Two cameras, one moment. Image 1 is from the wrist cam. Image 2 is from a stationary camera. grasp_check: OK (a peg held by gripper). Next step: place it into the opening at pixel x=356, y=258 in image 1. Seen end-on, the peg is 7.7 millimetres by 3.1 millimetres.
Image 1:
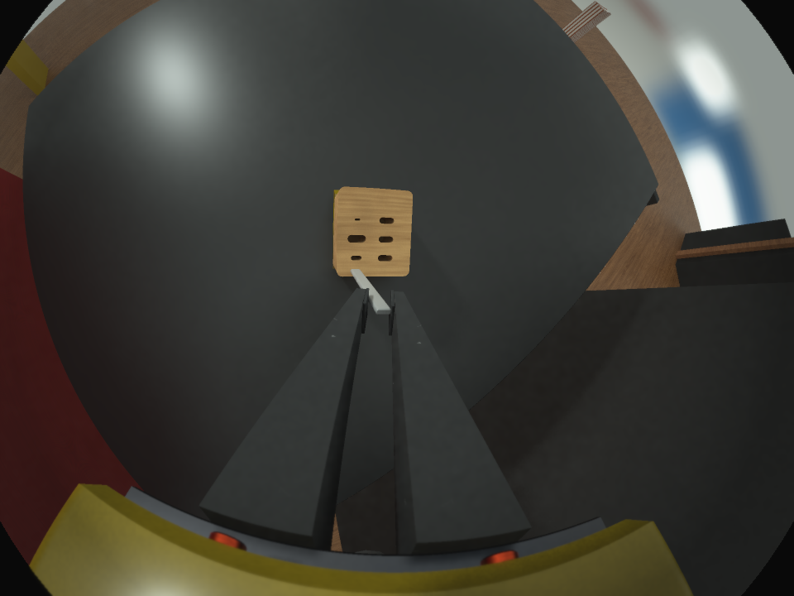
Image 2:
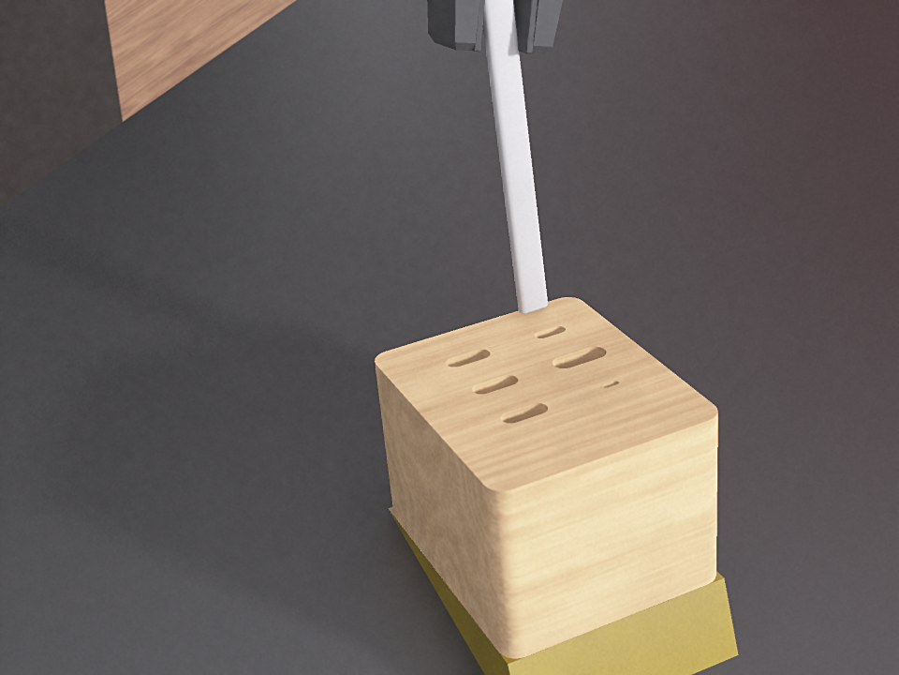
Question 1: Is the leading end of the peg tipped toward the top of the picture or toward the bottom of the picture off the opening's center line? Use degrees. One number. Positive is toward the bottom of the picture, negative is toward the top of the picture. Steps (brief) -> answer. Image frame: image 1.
Leading end at (355, 271)
50 mm back along its center line: (369, 290)
If it were straight, that would be at (367, 283)
The difference has a component of 6.8 px toward the bottom of the picture
At about 1.73 px/mm, that's 6.8 / 1.73 = 3.9 mm
Its tail end leans asin(3.9 / 50) = 4° that way, so its leading end points toward the top of the picture
=> -4
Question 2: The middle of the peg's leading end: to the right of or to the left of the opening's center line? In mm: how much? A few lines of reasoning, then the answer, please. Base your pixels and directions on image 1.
Leading end at (355, 271), opening at (356, 258)
Gap along the axis ≈ 1.8 mm
Pushed straight in, it lands at (355, 270)
Its miss has a component of 1.4 px to the left
Scale that way ≈ 1.34 px/mm
Offset = 1.4 / 1.34 = 1.0 mm
=> 1.0 mm left
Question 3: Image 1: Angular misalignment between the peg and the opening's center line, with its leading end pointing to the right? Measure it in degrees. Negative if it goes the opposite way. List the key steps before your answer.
Leading end at (355, 271)
50 mm back along its center line: (369, 290)
If it were straight, that would be at (367, 283)
The difference has a component of 1.4 px to the right
At about 1.74 px/mm, that's 1.4 / 1.74 = 0.8 mm
Its tail end leans asin(0.8 / 50) = 1° that way, so its leading end points to the left
=> -1
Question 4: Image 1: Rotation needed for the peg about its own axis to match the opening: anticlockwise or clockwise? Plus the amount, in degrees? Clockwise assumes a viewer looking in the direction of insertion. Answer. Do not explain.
2° anticlockwise
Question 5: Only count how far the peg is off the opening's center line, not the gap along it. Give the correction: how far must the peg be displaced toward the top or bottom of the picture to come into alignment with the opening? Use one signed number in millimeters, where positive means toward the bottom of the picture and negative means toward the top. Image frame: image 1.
-9.4 mm
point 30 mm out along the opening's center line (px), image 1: (362, 262)
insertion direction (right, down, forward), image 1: [-0.28, -0.24, 0.93]
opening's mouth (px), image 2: (550, 332)
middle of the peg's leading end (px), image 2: (533, 309)
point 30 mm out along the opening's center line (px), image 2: (543, 218)
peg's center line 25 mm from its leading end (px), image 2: (522, 214)
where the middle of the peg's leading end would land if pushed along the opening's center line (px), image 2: (533, 315)
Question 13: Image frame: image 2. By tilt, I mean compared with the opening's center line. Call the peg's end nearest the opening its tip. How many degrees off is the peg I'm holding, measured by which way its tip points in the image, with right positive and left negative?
3°
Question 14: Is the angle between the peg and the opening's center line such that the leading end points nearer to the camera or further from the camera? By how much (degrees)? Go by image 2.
3° nearer
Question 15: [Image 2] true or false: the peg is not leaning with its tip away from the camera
true
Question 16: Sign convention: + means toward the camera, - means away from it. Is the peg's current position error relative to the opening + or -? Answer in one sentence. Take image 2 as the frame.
The error is -.
